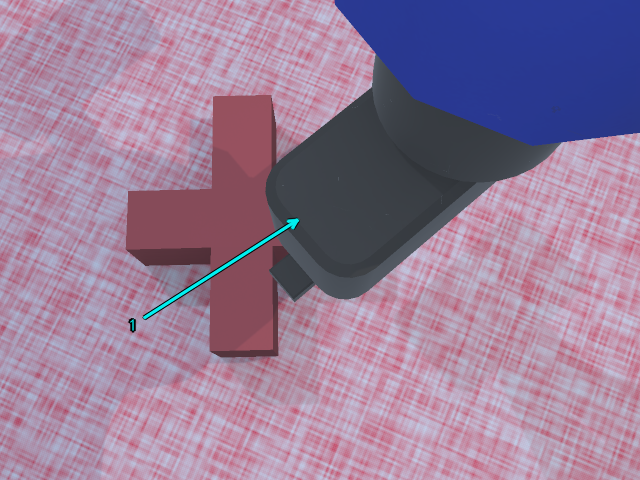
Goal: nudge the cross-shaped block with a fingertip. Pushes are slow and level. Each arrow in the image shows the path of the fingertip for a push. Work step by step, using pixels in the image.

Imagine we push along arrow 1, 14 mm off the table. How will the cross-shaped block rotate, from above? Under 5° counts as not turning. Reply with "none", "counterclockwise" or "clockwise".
Center of mass: (245, 227)
Path: (144, 317) to (297, 220)
Looking along the push, its line passes 9 mm right of the center of mass.
Pushing on the right turns it counterclockwise.
Answer: counterclockwise
